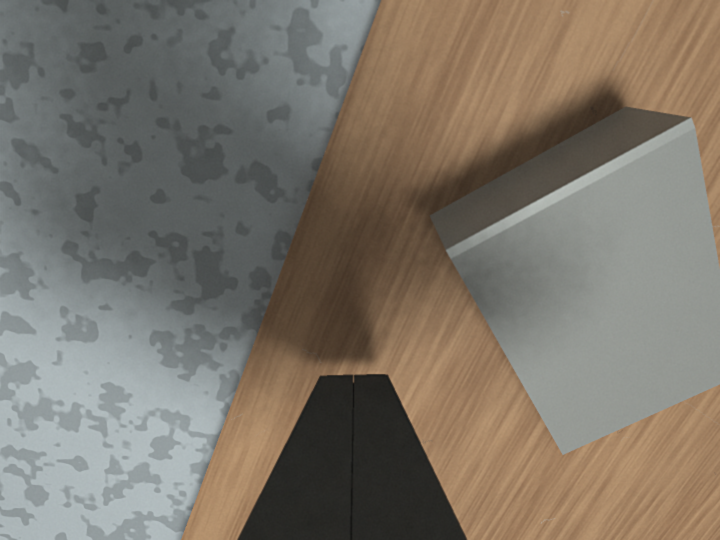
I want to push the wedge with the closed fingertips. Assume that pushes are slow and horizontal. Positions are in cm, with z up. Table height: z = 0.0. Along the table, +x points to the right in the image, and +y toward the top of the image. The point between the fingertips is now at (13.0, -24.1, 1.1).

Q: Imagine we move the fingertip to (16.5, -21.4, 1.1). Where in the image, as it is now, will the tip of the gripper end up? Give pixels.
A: (517, 275)

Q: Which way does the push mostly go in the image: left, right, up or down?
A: right

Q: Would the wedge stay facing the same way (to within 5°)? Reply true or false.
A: false

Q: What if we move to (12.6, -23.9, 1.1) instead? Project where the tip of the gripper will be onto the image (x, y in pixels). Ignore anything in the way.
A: (336, 375)
